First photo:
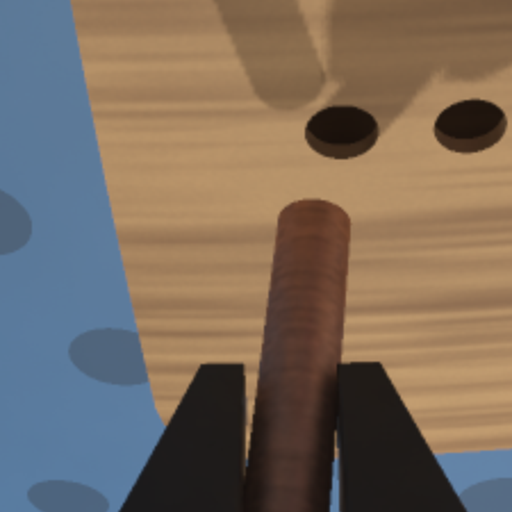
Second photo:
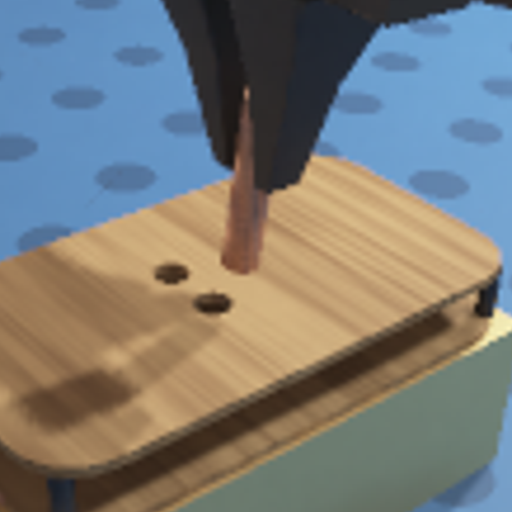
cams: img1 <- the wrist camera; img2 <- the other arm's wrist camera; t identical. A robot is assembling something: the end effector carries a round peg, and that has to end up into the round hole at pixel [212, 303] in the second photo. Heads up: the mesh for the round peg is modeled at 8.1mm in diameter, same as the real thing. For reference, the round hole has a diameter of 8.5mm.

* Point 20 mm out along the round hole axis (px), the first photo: (346, 263)
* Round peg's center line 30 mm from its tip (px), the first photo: (291, 456)
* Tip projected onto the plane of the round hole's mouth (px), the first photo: (314, 160)
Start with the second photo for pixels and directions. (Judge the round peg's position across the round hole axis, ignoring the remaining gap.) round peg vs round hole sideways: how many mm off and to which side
5.4 mm, right
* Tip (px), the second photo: (240, 263)
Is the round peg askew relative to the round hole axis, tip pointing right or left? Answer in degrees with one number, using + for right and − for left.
-5.0
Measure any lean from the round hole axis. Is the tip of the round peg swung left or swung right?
It's swung left.
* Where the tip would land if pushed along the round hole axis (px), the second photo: (238, 304)
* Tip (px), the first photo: (314, 222)
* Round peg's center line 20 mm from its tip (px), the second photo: (252, 179)
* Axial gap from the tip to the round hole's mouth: 10.1 mm
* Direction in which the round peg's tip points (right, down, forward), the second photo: [-0.14, 0.80, 0.58]
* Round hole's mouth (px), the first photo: (341, 132)
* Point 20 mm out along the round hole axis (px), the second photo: (215, 220)
